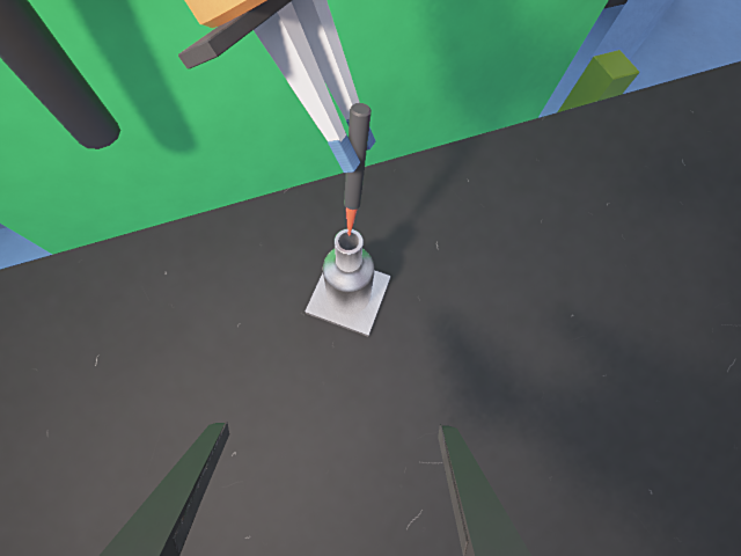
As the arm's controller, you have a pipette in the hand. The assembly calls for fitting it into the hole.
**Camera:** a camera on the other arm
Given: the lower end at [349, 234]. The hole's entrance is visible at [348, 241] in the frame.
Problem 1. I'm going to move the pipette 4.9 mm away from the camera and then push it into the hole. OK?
Not yet. That move goes the wrong way. Tilt the pipette's upper end 3 deg left and 9 deg towards the camera, pivoting on its lower end. Move the pipette 4.9 mm towards the camera. Then slide it straight in.
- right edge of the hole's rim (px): [359, 241]
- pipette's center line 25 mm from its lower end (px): [351, 213]
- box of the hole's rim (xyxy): [338, 231, 359, 250]
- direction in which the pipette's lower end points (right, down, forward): [-0.11, 0.52, 0.85]
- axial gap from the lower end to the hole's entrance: 1.8 mm
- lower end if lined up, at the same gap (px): [348, 240]
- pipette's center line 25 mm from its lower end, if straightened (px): [349, 217]
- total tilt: 9 deg
